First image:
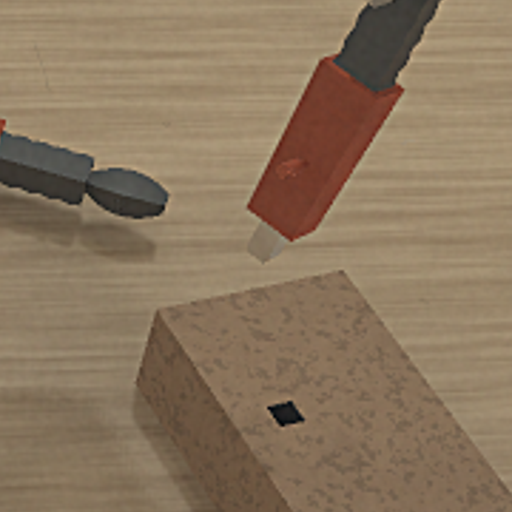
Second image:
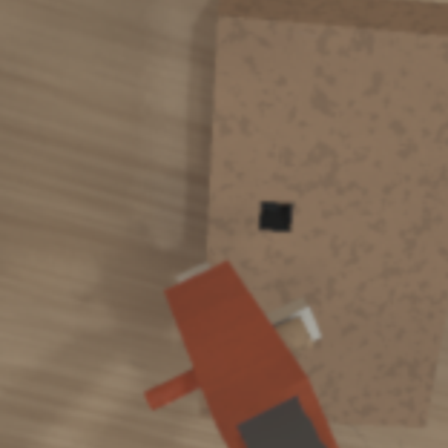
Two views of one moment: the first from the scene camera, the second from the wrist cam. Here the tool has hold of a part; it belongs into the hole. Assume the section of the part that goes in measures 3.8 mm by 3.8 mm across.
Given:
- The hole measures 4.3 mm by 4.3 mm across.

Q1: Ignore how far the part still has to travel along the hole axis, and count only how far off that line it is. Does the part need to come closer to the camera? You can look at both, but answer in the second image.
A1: No.
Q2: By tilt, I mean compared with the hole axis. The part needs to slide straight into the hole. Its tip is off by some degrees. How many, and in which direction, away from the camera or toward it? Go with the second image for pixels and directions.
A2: 2 degrees, away from the camera.
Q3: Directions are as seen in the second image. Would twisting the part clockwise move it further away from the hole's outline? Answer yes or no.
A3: No
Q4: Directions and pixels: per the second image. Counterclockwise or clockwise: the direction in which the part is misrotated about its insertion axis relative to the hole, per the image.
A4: counterclockwise
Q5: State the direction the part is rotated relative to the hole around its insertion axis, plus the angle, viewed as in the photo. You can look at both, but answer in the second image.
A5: counterclockwise, 24°
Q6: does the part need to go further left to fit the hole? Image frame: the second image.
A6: no
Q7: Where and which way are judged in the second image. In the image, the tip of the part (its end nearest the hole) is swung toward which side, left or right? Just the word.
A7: left
